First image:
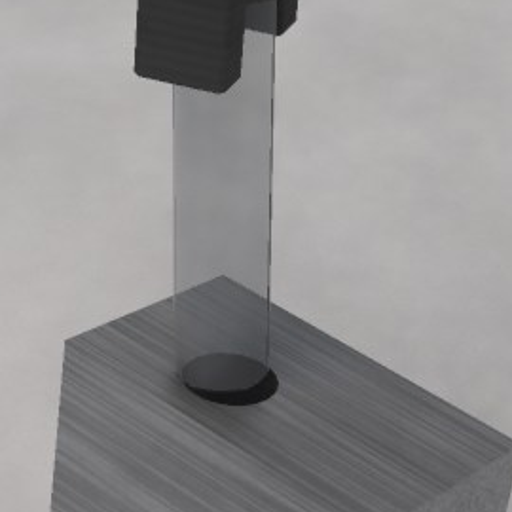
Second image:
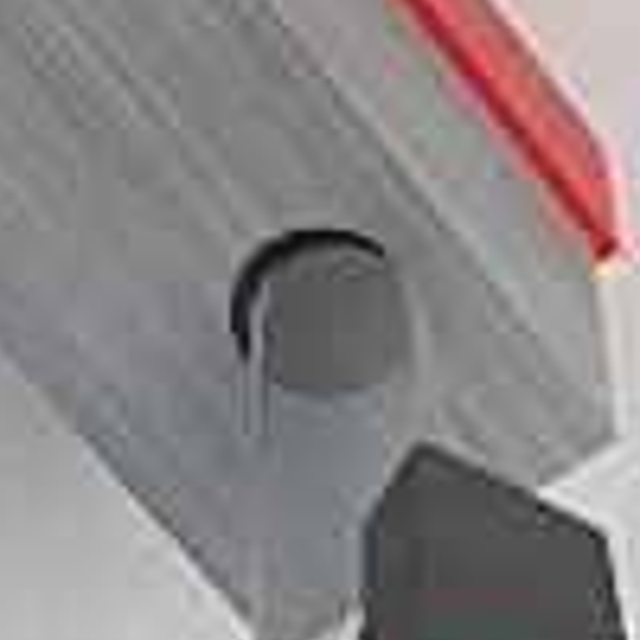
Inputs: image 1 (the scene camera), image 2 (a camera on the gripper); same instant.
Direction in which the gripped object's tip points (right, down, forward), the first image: [-0.06, 0.89, 0.46]
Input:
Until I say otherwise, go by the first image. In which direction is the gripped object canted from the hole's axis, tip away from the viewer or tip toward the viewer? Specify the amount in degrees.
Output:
Toward, 2.3°
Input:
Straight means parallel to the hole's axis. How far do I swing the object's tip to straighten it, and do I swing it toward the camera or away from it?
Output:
2.3°, away from the camera
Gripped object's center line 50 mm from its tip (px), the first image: (223, 108)
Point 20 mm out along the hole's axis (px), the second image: (306, 396)
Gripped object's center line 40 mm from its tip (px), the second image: (358, 538)
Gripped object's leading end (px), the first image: (221, 371)
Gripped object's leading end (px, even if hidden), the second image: (338, 324)
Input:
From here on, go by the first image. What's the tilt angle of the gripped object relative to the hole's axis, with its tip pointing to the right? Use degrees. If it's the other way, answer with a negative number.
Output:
6.3
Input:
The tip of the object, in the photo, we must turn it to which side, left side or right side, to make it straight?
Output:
left
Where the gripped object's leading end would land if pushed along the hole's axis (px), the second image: (338, 320)
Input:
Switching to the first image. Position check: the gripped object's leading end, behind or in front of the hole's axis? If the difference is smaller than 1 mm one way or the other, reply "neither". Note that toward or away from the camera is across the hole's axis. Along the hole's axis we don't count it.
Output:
neither
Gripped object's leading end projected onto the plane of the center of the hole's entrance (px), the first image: (220, 376)
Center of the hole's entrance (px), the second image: (321, 313)
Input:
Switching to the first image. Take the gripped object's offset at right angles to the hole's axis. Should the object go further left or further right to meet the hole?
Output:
right
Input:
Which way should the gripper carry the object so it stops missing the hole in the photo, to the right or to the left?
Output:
It should carry it to the right.
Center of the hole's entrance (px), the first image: (230, 378)
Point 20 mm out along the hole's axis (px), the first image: (243, 281)
